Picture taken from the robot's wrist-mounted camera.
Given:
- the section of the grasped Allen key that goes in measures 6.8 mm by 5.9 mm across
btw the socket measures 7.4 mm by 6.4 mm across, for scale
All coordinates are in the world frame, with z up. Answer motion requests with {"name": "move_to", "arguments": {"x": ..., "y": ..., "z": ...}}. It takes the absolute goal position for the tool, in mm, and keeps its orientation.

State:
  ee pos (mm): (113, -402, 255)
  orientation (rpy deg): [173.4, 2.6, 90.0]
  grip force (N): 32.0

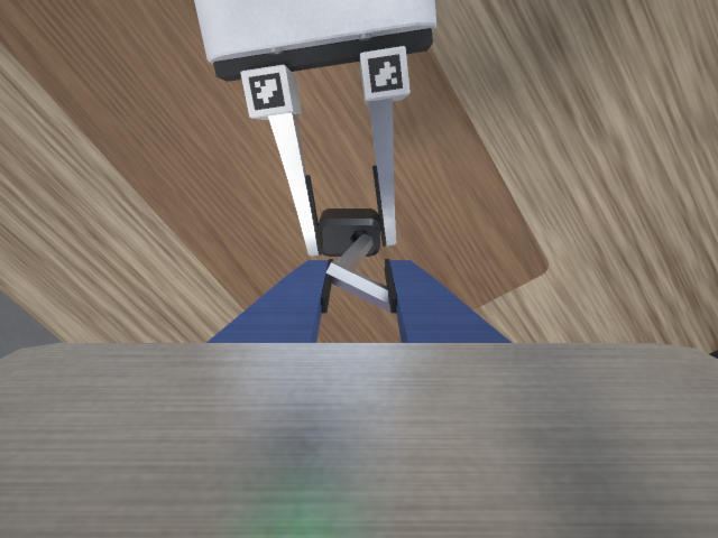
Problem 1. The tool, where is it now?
(113, -402, 255)
